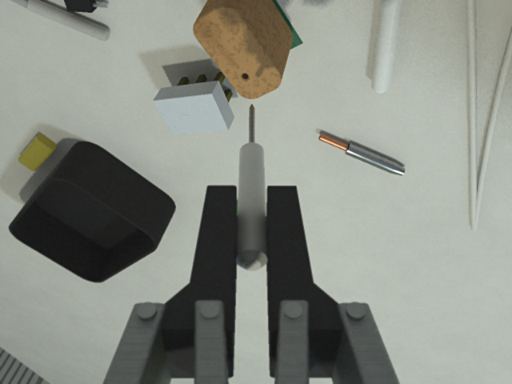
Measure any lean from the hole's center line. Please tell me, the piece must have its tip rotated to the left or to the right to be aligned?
To the right.
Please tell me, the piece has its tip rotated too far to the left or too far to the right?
Too far to the left.
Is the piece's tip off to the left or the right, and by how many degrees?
The left, 9.6°
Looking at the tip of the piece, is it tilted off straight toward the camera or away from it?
Away
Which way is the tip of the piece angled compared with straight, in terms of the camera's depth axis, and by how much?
Away from the camera, 6.8°
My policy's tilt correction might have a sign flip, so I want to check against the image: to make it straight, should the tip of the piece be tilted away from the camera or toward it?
The tip should be tilted toward the camera.
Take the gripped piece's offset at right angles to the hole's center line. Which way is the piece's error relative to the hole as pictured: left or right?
Right
